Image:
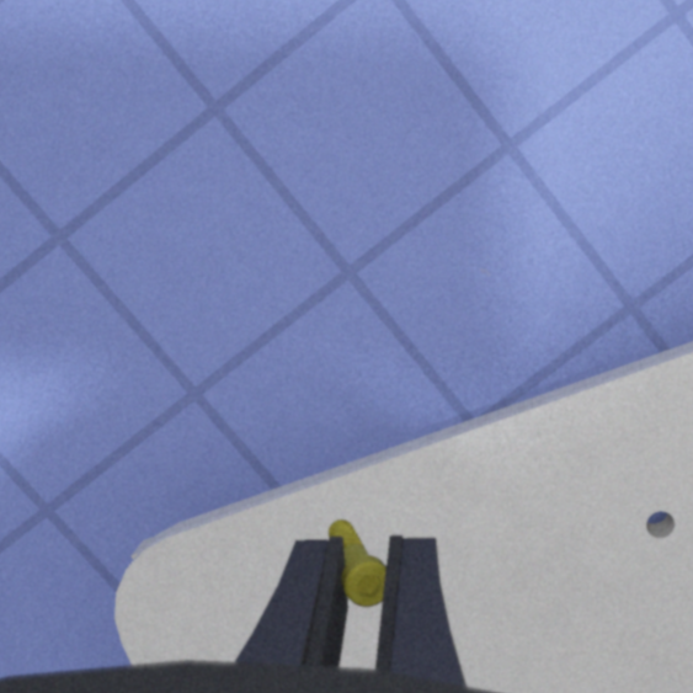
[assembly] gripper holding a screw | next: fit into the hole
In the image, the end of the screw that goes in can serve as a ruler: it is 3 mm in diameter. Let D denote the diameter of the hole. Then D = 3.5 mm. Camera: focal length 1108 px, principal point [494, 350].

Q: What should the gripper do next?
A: Tilt the screw's back end 16° left, pivoting on its tip. Shift the screw 37.2 mm right and 6.6 mm to the far side. Then push it straight in.
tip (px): [340, 531]
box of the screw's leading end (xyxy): [327, 518, 353, 544]
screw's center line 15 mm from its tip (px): [365, 579]
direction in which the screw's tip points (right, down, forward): [-0.30, -0.16, 0.94]
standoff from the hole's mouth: 10.2 mm
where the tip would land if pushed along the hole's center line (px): [350, 500]
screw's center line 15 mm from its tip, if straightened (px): [322, 587]
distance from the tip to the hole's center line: 37.7 mm
